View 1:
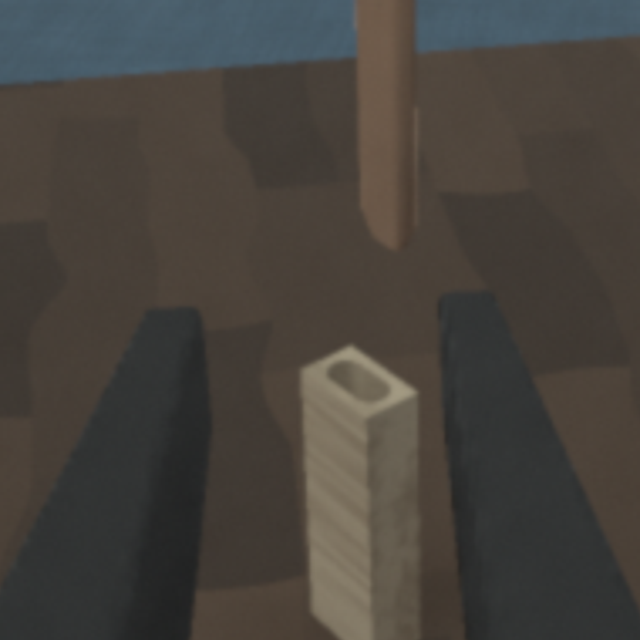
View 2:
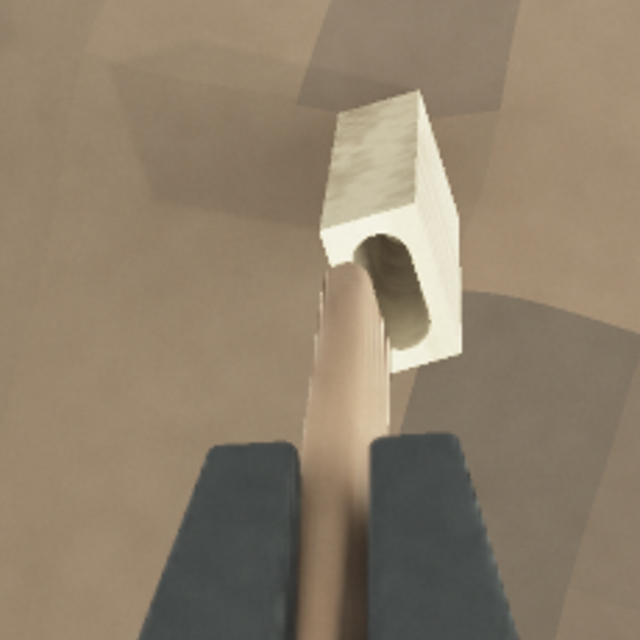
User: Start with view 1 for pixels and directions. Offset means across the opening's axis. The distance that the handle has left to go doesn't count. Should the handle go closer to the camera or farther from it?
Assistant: Farther
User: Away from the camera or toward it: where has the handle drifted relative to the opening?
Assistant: Toward it
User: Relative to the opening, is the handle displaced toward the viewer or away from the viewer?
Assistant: Toward the viewer
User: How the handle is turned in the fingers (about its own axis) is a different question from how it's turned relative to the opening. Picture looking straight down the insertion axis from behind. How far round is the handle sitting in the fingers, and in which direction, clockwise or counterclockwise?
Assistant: 13° counterclockwise
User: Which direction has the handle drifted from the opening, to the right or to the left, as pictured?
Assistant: It has drifted to the right.
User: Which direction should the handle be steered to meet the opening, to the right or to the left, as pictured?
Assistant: It should be steered to the left.
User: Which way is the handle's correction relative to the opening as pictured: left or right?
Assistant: Left
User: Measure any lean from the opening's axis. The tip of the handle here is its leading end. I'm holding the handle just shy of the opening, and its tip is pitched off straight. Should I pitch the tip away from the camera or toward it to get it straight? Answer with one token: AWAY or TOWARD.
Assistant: TOWARD
